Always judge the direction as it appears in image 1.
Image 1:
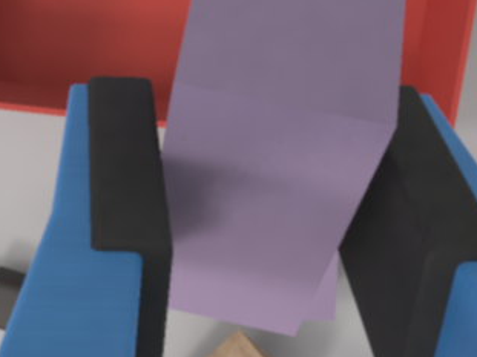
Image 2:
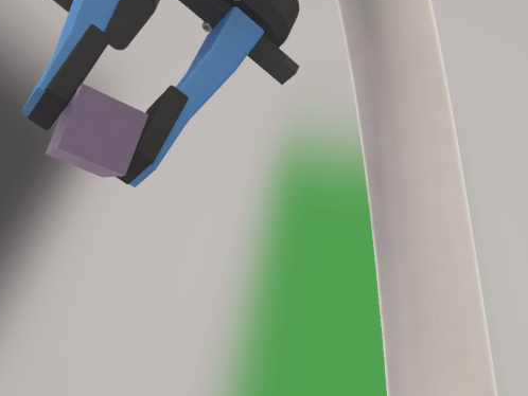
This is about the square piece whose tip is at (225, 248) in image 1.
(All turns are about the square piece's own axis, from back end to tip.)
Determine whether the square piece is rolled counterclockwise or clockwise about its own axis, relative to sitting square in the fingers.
Clockwise
